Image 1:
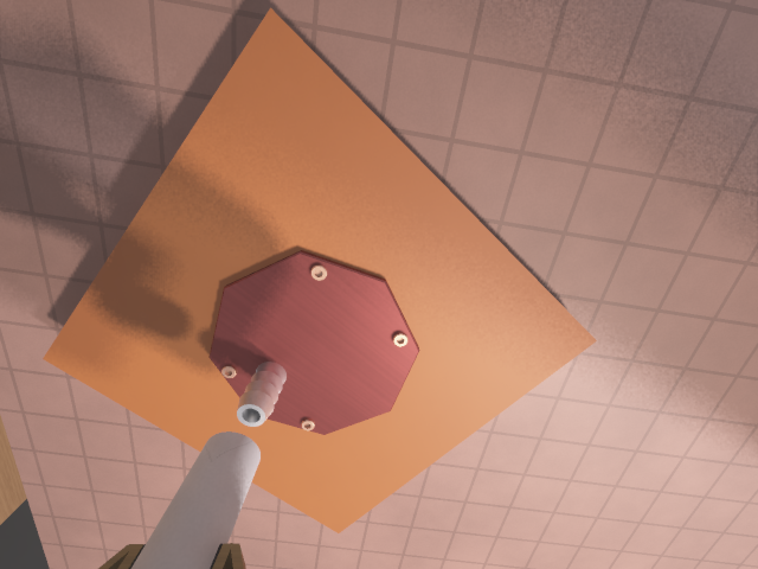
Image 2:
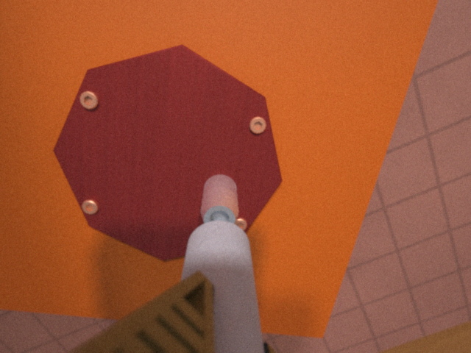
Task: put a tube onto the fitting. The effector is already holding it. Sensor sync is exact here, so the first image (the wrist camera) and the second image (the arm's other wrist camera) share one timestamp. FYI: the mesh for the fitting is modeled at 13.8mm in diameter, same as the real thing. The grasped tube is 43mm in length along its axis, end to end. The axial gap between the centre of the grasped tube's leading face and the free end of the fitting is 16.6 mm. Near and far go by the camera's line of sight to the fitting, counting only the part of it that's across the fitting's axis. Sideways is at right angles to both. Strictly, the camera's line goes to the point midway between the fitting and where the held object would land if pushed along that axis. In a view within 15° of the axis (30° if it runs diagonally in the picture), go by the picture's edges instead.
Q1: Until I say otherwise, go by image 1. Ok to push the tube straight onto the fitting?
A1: Yes. It's lined up and straight, so guide it straight on.
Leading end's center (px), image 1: (233, 452)
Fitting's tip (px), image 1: (251, 415)
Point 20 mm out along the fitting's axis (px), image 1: (229, 461)
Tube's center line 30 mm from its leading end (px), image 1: (184, 551)
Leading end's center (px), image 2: (218, 247)
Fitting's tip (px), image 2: (219, 219)
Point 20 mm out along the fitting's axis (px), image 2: (218, 254)
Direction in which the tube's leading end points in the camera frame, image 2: [-0.03, -0.37, 0.93]
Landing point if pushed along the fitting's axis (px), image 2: (219, 219)
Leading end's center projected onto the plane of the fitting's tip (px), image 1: (251, 415)

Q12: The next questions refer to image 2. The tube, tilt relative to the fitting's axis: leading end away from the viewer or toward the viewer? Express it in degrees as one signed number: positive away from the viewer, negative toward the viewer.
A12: 0
